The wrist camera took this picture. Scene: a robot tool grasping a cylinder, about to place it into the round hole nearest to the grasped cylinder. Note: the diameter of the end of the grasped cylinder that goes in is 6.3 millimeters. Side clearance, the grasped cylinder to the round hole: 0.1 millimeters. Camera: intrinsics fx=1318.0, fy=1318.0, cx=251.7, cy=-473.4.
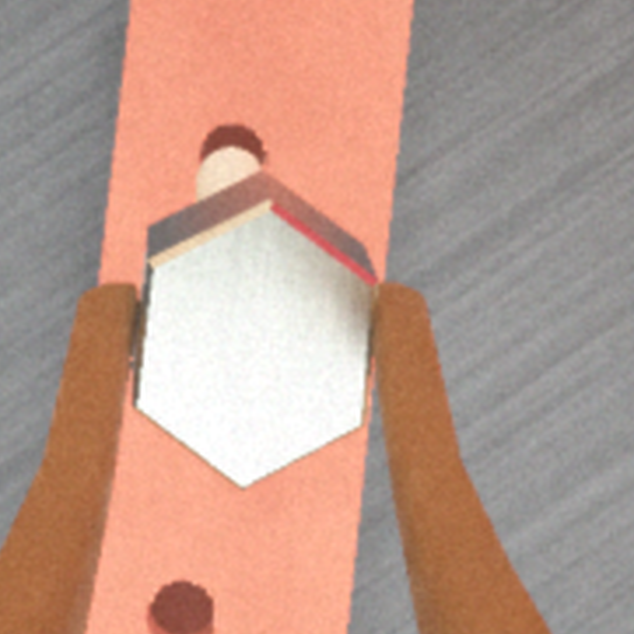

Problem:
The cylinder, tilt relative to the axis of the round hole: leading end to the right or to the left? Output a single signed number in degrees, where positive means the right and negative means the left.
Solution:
-4
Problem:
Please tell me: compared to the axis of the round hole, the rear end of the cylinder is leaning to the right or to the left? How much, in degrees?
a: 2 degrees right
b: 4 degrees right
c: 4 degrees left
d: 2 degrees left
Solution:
b
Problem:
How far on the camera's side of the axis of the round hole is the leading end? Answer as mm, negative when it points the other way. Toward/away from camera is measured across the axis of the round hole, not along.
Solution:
2
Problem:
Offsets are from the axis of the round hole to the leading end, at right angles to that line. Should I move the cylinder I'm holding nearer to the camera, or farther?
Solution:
I should move it farther.
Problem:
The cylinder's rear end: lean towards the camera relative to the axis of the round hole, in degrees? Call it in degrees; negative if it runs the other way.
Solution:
5
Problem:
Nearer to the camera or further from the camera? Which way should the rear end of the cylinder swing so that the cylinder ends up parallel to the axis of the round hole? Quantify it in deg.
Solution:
further, 5 degrees
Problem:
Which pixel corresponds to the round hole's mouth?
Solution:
[232, 158]
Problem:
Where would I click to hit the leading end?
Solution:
[230, 184]
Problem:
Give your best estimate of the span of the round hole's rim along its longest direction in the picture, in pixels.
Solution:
68 px
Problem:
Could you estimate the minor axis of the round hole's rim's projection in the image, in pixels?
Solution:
66 px
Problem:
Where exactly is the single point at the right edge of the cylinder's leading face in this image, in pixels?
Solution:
[265, 184]
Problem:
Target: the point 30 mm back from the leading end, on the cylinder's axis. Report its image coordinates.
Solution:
[256, 341]
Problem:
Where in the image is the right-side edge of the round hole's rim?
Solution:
[266, 160]
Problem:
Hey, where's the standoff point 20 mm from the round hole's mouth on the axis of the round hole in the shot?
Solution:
[229, 263]
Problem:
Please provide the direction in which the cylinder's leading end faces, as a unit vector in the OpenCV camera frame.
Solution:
[-0.07, 0.14, 0.99]
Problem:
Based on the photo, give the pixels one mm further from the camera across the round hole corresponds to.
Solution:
10.6
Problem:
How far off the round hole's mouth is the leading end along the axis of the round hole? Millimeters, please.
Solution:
9 mm
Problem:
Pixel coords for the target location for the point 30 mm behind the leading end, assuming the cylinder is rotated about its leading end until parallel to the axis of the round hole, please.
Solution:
[223, 383]
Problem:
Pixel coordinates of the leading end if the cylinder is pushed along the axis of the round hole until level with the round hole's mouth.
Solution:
[231, 142]
